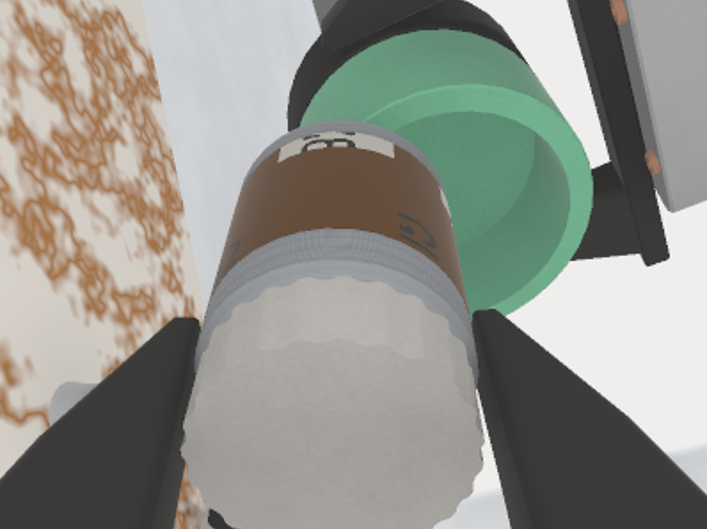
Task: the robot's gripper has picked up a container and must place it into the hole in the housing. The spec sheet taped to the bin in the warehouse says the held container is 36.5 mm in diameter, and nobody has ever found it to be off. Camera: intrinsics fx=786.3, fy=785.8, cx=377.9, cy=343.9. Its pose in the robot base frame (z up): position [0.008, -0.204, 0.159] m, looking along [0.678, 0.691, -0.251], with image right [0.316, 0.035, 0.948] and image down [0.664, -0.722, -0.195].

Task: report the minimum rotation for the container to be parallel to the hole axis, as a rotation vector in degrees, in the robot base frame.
[-5, 1, 8]
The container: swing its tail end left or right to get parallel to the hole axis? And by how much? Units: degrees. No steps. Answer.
6° right
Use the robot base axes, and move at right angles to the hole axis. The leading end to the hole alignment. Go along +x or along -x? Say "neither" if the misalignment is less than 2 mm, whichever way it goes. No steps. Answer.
+x
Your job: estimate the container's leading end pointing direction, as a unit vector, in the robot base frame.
[0.14, 0.99, -0.10]
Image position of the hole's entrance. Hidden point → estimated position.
[449, 226]
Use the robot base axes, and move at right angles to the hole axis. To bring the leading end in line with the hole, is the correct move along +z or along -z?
+z
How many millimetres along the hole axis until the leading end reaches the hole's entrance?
2.8 mm
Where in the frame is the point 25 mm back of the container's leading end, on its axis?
[340, 295]
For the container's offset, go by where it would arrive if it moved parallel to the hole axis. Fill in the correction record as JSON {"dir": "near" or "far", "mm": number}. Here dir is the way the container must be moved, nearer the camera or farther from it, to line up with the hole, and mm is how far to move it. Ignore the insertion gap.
{"dir": "far", "mm": 10.8}
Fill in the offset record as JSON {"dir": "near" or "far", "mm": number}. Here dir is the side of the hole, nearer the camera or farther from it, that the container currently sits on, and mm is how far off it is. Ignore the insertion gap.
{"dir": "near", "mm": 10.8}
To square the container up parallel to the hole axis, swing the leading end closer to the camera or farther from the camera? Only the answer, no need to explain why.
closer
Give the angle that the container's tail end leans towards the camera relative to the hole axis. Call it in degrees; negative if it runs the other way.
+8
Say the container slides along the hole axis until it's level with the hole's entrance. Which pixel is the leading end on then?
[342, 207]
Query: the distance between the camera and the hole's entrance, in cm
14.8 cm
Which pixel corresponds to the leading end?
[343, 216]
